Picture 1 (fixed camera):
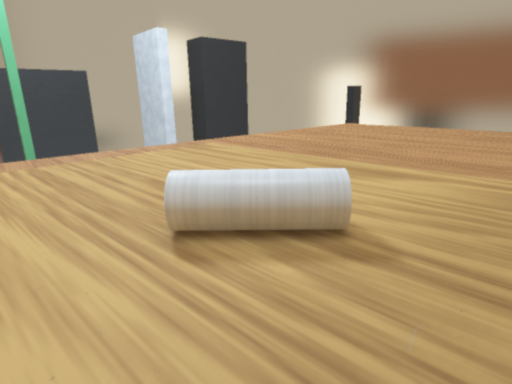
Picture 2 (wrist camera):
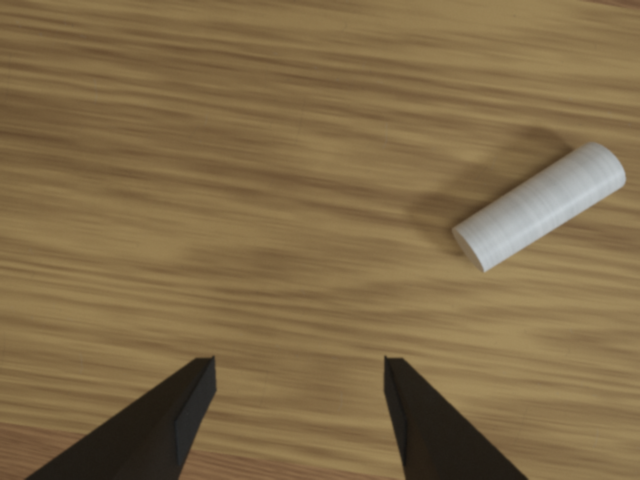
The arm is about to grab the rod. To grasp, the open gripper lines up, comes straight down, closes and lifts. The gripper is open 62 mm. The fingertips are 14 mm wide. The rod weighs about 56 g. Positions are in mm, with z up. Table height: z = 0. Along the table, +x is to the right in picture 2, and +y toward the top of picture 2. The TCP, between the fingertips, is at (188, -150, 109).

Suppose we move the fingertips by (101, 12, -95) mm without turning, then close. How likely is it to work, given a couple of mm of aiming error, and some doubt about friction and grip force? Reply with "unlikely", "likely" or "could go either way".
unlikely
